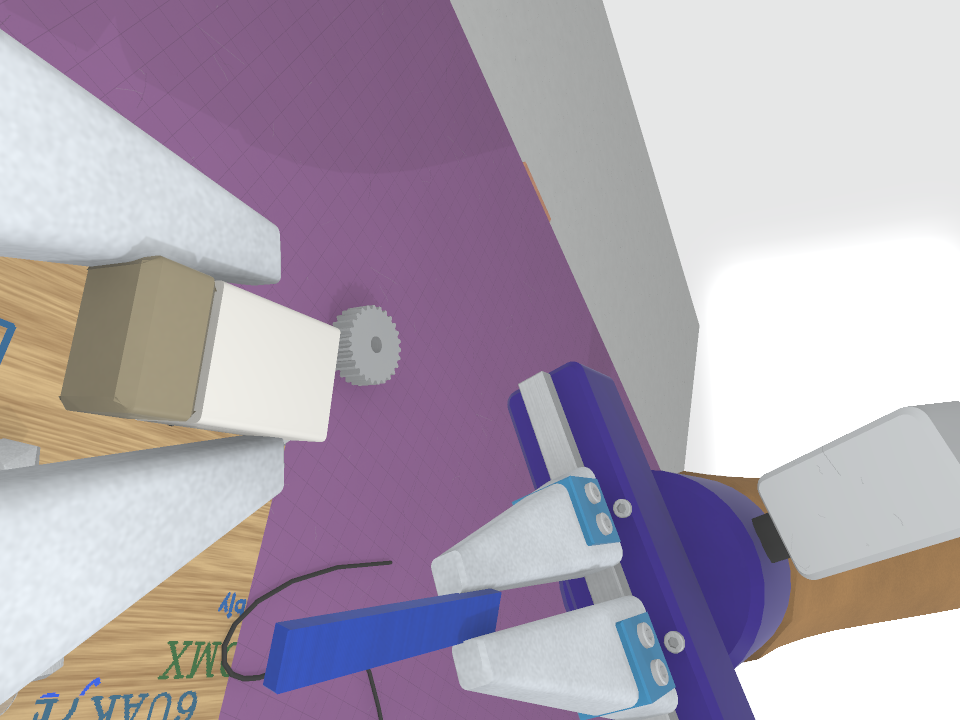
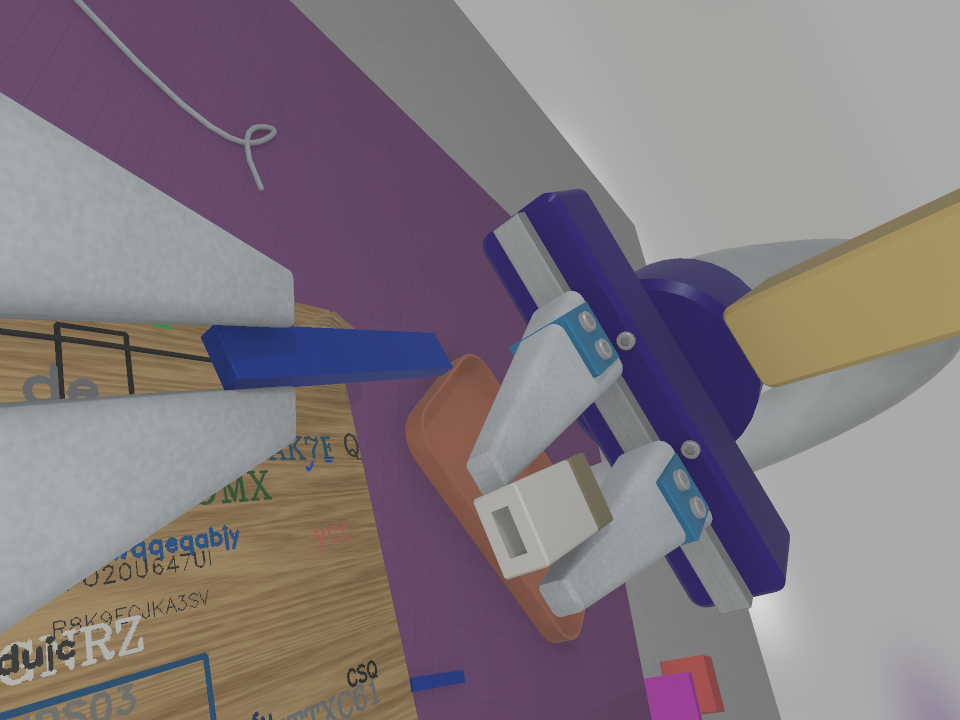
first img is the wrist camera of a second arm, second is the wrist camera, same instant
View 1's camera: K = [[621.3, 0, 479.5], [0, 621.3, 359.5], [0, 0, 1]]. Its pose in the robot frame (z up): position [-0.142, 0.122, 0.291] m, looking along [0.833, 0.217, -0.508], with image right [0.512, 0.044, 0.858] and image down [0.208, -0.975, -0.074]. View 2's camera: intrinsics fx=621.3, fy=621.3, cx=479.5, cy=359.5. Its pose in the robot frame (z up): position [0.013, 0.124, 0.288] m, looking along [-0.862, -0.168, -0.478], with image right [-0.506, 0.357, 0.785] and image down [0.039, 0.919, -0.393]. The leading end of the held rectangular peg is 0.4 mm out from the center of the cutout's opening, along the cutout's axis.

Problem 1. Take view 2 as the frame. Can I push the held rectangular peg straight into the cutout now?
Not yet. Swing the held rectangular peg's rear end 9° away from the viewer, pivoting on its tip. Twist it 6° clockwise, as seen from its rear end. Shift the held rectangular peg 34 mm toward the bottom of the picture and 3 mm toward the viewer. Then guide it straight in.

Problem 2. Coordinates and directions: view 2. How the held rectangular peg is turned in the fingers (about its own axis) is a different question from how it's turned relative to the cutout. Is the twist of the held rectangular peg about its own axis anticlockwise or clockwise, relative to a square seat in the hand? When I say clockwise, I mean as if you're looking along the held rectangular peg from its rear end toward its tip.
anticlockwise
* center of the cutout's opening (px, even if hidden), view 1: [304, 384]
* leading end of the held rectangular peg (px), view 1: [275, 658]
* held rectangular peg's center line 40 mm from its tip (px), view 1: [463, 616]
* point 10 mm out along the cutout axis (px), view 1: [349, 396]
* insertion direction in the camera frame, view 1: [-0.43, -0.21, -0.88]
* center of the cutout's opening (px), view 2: [509, 532]
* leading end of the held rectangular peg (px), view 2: [438, 354]
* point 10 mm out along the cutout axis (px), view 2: [476, 550]
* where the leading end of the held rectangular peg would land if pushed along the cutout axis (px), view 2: [439, 354]
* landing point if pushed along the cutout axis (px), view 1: [272, 658]
